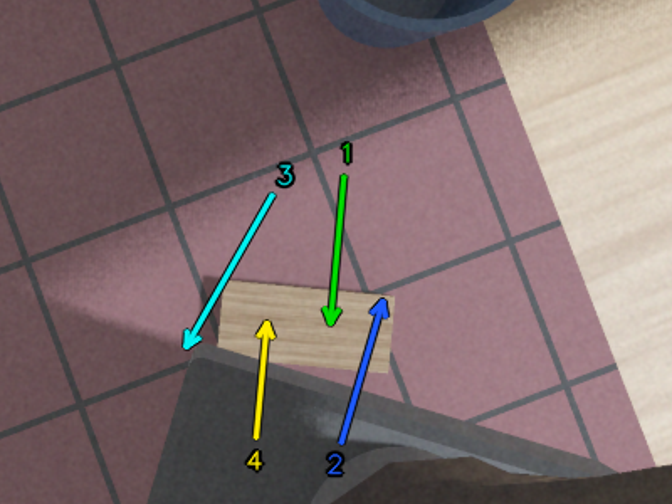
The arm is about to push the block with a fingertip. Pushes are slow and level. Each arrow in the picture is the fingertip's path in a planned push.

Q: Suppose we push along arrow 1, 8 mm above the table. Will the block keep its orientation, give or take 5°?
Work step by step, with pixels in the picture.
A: The push goes from (343, 176) to (330, 323).
In the picture, it goes mostly down.
The center of mass is at (304, 325).
The push's line passes right of the center of mass.
Pushing down, right of the center of mass, turns it clockwise.
Answer: No
